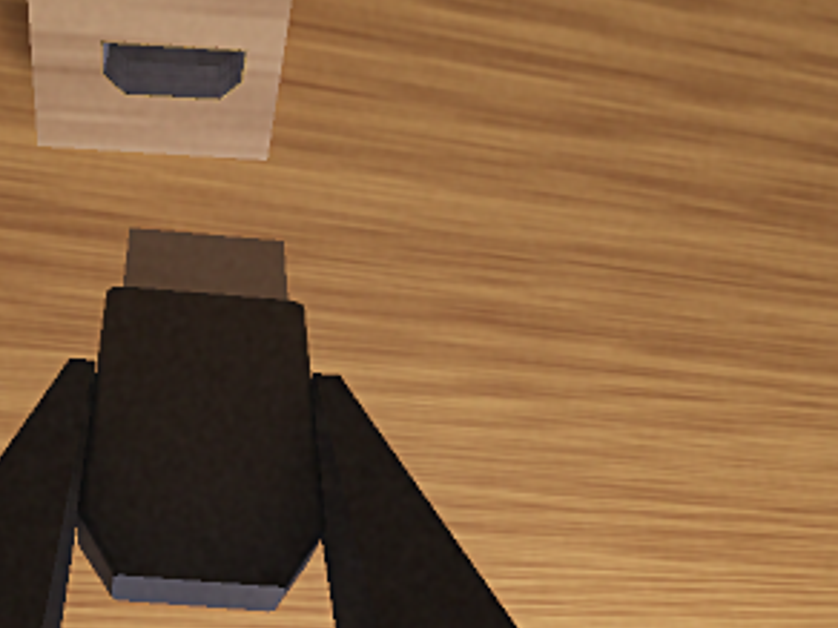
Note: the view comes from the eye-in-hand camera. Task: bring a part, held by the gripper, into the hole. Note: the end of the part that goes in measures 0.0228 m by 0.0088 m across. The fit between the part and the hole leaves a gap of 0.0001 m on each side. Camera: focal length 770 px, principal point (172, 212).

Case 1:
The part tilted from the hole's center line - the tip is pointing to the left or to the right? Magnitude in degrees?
Right, 0.5°
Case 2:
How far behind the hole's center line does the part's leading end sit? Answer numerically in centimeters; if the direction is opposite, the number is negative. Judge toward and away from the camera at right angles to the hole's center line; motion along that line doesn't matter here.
1.64
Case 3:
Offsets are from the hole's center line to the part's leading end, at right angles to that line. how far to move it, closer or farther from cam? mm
closer, 16.4 mm
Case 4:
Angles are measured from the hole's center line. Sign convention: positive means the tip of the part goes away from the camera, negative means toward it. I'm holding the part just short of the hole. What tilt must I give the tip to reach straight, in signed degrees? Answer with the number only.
7.2
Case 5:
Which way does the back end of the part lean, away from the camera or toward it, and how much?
Away from the camera, 7.2 degrees.
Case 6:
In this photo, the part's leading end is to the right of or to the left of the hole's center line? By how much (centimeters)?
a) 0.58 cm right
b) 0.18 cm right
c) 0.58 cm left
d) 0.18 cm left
a
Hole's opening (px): (172, 72)
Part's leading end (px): (203, 252)
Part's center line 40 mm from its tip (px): (198, 511)
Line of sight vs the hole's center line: 27.7°
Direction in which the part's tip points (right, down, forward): [0.04, -0.71, 0.70]
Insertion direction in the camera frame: [0.03, -0.61, 0.79]
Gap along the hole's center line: 2.65 cm
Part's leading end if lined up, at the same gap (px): (166, 162)
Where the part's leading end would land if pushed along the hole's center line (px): (203, 155)
